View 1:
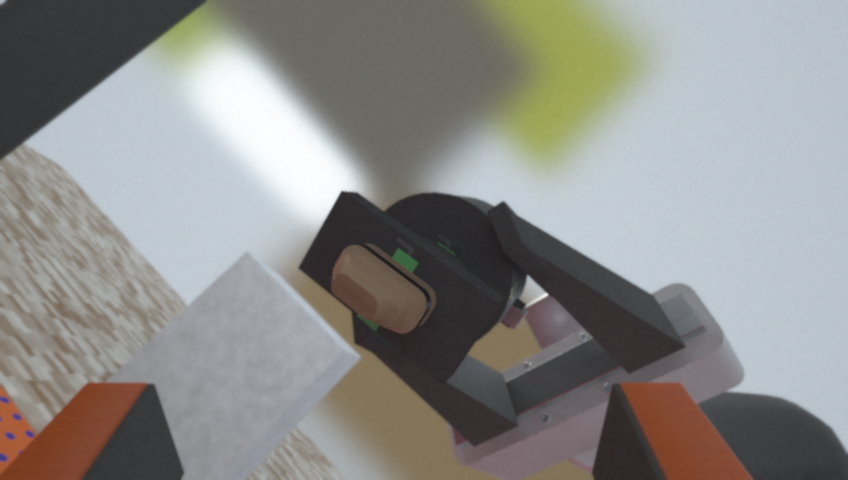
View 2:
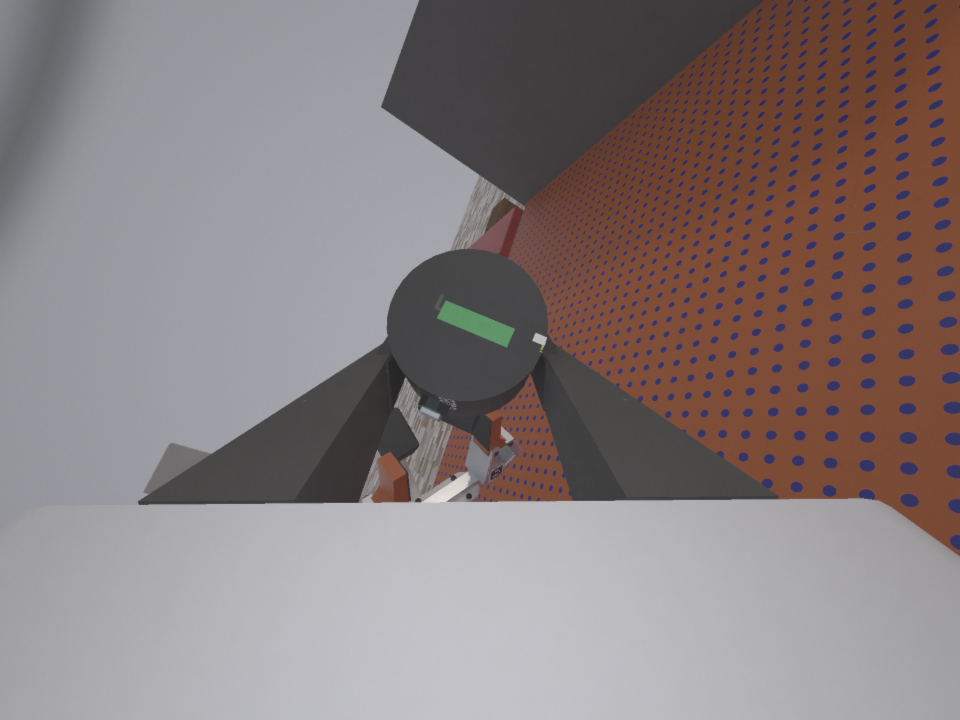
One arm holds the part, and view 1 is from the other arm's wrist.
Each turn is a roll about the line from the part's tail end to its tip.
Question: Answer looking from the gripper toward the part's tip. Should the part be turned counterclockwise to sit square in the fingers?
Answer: Yes
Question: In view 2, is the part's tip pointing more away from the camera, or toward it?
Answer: Away
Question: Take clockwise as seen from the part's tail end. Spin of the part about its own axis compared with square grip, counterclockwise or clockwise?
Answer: Clockwise
